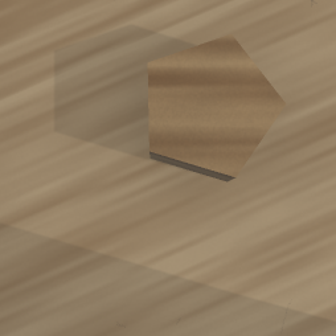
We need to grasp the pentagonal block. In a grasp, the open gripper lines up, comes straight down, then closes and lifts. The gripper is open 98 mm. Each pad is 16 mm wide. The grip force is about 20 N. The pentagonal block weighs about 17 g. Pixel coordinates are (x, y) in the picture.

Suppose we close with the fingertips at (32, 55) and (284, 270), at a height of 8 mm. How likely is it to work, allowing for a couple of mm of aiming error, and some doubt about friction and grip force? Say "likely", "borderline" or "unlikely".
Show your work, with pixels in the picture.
Way in: clear.
The fingers overlap it by 19 mm from their tips.
They meet a corner or a slope.
That's too steep for friction to hold.
Answer: unlikely
